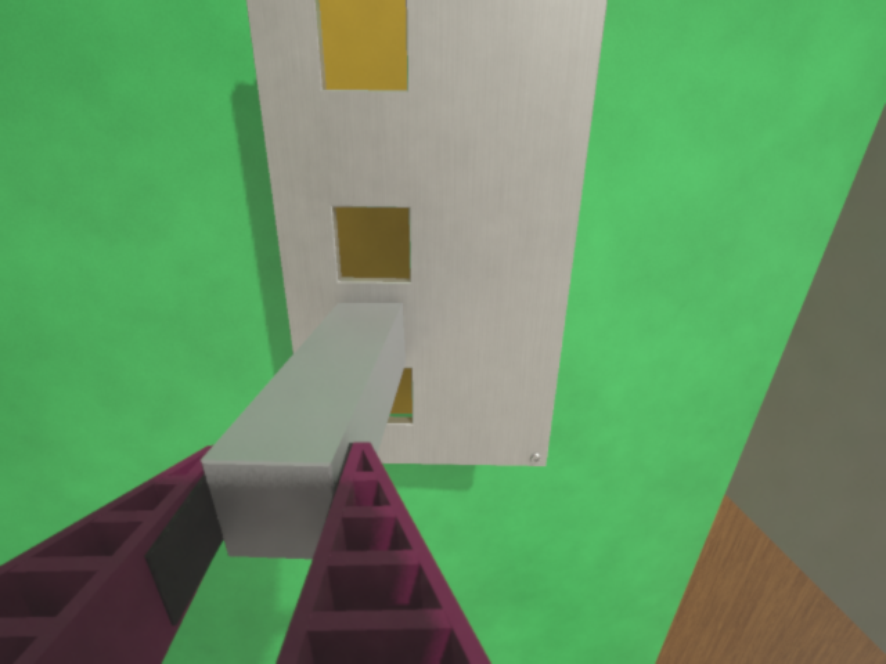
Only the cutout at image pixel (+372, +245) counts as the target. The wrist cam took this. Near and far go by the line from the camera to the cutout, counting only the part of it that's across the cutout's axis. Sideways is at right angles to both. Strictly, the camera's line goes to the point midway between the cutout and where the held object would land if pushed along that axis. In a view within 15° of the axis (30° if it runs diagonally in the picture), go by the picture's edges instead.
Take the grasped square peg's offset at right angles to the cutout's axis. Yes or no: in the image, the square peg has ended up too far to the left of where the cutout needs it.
No
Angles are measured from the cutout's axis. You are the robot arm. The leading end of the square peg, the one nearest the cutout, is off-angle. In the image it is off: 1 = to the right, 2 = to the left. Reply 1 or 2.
1
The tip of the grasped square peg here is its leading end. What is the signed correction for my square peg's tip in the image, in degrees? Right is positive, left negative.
-2°
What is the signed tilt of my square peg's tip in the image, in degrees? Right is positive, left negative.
2°
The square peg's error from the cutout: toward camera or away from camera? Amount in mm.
Away from camera, 31.8 mm.
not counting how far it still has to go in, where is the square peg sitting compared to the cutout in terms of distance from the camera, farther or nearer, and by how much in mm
farther, 31.8 mm
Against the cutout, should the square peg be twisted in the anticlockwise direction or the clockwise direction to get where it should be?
clockwise
